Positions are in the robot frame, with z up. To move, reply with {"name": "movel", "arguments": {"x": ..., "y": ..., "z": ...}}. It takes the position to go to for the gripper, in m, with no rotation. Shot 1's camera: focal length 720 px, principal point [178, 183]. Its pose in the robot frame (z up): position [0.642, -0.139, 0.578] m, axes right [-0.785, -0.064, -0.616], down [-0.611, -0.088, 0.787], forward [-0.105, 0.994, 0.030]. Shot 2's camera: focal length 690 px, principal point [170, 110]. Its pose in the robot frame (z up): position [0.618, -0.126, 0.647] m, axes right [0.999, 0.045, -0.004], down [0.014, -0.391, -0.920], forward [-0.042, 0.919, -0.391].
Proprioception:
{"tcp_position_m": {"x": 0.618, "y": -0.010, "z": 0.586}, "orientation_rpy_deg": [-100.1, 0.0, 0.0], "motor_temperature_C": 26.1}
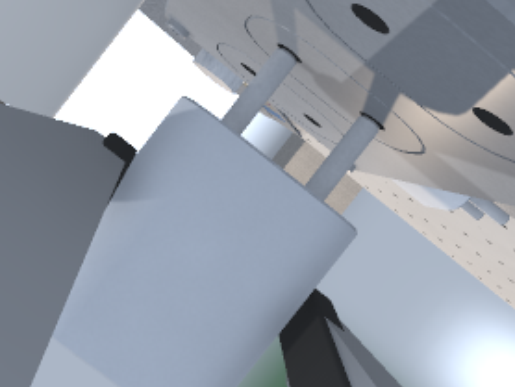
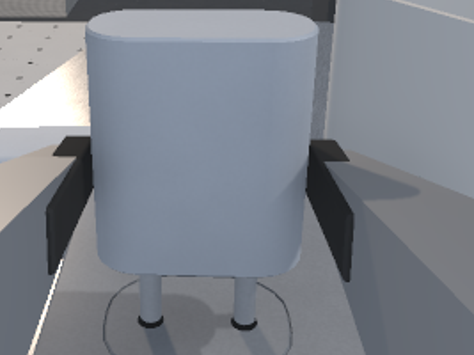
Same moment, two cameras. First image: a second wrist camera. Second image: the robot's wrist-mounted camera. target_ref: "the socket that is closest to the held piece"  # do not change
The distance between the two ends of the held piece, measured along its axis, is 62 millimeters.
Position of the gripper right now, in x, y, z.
{"x": 0.618, "y": -0.010, "z": 0.586}
